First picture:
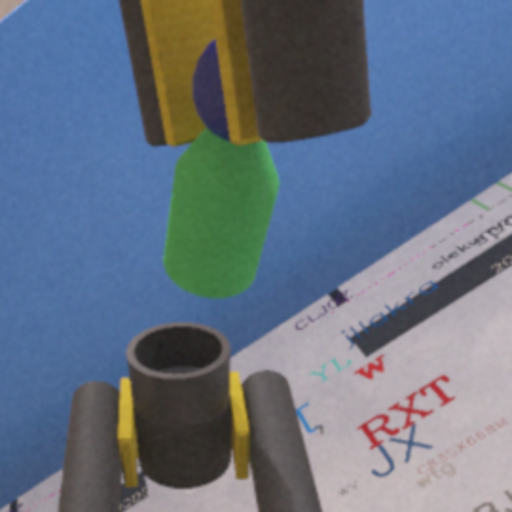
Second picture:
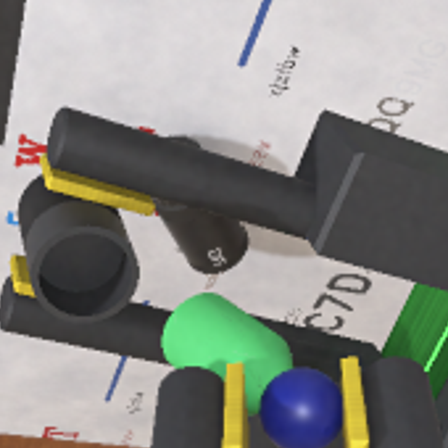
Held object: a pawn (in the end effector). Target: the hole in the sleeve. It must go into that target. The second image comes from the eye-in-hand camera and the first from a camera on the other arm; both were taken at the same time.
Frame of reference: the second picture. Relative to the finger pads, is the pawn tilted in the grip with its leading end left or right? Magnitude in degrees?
35° left

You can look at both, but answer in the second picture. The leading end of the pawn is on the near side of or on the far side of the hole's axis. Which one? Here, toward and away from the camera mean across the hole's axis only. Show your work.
The second picture: leading end at (197, 331), hole at (85, 275)
The first picture: leading end at (209, 267), hole at (178, 348)
Let g be the gap along the axis, d the offset away from the second picture's camera, and s the offset to the right in the second picture
s ≈ 13.1 mm
In the second picture it looks 11.8 mm out along the axis: 0.47 g + 0.88 d - 0.07 s = 11.8
In the first picture it looks 10.6 mm out along the axis: 0.84 g - 0.32 d - 0.43 s = 10.6
Solving: g = 20.6 mm, d = 3.4 mm
Answer: Far side

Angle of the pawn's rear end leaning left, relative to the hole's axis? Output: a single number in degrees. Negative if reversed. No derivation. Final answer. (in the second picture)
-19
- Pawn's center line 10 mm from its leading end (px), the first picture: (221, 207)
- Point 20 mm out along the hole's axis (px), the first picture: (170, 234)
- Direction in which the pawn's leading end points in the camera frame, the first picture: [-0.13, 0.56, 0.82]
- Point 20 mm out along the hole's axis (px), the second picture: (104, 340)
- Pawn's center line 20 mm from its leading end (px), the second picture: (276, 391)
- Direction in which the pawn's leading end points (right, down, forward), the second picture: [-0.59, -0.46, 0.67]
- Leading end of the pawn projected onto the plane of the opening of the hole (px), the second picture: (170, 267)
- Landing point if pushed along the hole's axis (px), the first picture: (213, 391)
